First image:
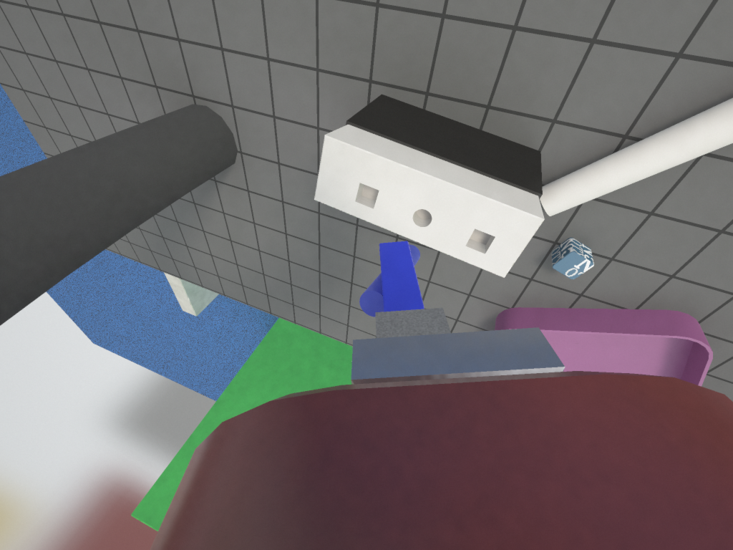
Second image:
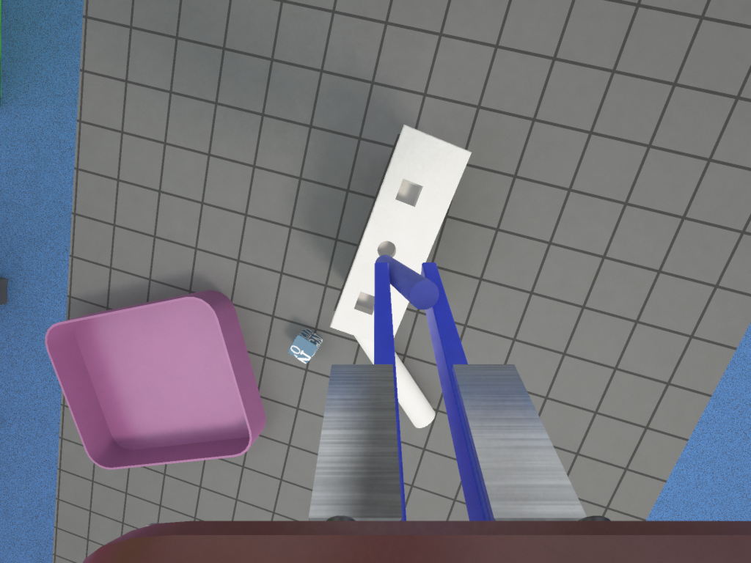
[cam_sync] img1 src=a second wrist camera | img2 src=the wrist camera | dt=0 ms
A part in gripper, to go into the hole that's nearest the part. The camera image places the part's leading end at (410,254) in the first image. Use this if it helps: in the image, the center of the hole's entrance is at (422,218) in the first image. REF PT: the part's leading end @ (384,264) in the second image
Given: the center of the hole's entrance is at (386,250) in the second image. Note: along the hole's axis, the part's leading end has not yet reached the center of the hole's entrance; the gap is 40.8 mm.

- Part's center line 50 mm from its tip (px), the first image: (380,293)
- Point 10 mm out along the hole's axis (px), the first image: (418,225)
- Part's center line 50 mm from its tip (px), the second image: (416,288)
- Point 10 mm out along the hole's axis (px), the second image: (387,252)
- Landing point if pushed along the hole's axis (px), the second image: (382,253)
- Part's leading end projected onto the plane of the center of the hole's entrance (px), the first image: (424,222)
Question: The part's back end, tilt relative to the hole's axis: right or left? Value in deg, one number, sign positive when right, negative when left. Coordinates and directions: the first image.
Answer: -4.7
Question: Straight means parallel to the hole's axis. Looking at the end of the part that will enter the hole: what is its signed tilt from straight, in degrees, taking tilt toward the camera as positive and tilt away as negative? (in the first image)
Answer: -10.5°
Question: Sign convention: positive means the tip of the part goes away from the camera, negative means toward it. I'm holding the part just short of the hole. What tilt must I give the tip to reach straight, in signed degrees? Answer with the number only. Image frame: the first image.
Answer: -10.5
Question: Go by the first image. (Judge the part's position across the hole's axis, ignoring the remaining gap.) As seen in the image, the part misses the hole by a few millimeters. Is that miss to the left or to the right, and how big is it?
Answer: To the right, 2.5 mm
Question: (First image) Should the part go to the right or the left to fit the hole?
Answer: It should go to the left.
